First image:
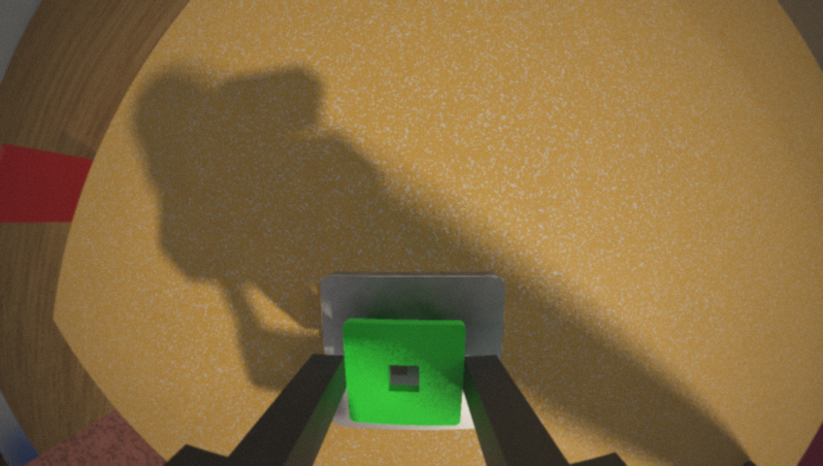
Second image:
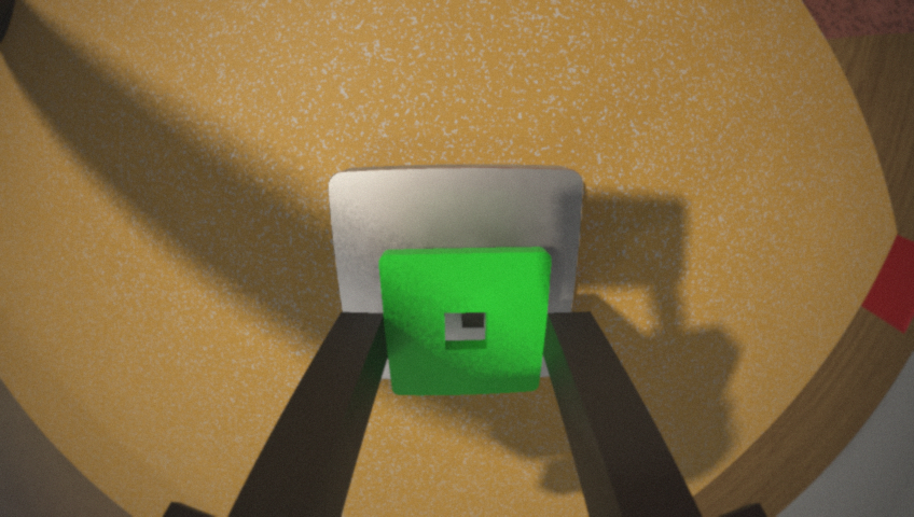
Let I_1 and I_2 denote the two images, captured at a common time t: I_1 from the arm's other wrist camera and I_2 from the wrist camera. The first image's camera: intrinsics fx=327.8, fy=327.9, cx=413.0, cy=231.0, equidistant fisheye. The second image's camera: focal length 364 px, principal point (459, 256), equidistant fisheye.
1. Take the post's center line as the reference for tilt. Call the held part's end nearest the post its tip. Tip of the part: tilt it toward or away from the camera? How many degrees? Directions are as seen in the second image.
Toward, 1.5°

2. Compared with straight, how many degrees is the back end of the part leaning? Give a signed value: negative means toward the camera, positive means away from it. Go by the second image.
-1.5°

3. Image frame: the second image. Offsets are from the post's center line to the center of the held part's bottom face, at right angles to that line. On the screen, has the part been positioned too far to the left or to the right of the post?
It has been positioned too far to the left.

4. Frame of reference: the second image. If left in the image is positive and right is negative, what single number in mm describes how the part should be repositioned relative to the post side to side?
-2.4 mm

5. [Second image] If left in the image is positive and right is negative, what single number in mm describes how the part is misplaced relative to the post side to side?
+2.4 mm

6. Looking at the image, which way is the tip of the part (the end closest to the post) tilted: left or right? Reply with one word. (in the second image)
left

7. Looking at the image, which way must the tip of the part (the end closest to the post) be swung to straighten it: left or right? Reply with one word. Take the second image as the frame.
right

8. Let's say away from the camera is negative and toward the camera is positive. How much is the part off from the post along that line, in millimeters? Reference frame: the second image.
+0.6 mm

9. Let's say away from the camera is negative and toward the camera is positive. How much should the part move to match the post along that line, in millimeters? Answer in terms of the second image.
-0.6 mm

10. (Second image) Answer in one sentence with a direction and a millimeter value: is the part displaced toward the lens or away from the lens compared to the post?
It is displaced 0.6 mm toward the lens.
